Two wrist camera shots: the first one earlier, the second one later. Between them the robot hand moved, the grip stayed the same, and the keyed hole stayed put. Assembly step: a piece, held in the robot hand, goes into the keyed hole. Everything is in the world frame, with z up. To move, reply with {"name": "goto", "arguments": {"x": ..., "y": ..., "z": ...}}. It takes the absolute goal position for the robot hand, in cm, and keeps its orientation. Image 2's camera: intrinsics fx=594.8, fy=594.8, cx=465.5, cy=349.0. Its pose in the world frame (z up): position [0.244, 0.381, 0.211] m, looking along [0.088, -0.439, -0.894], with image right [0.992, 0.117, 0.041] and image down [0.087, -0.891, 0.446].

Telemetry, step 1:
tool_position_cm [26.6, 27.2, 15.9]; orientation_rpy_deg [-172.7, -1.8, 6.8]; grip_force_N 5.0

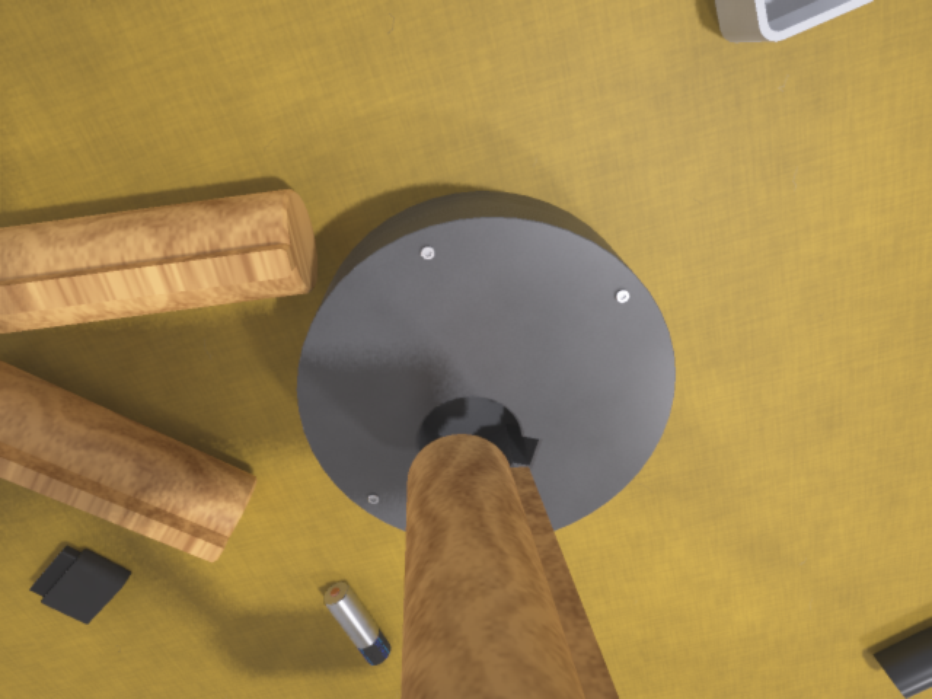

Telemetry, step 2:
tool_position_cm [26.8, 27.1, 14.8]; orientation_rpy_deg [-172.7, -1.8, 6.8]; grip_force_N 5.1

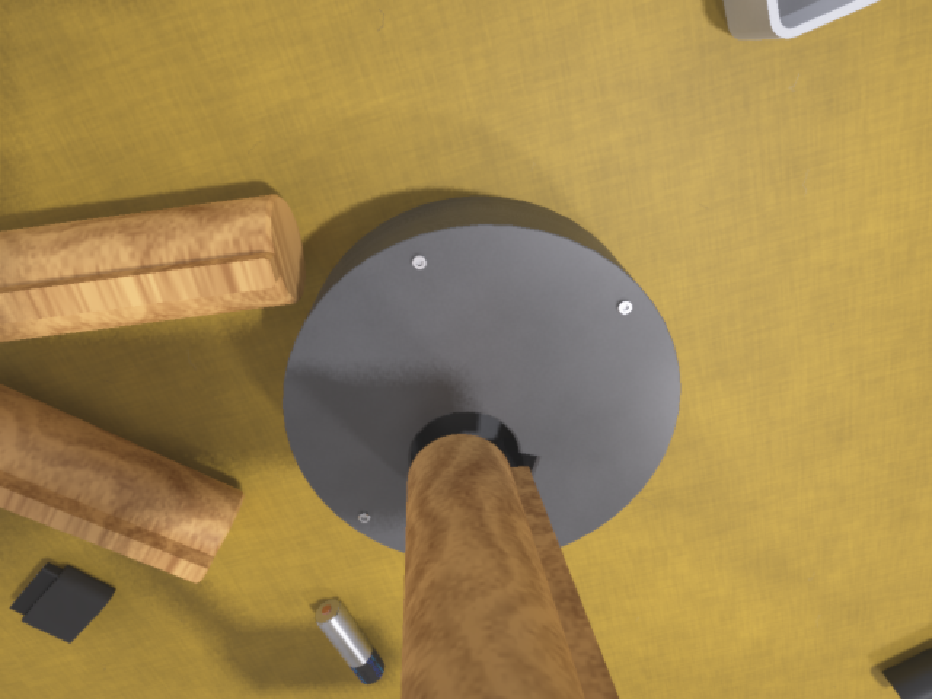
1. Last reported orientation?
[-172.7, -1.8, 6.8]

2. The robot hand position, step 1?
[26.6, 27.2, 15.9]
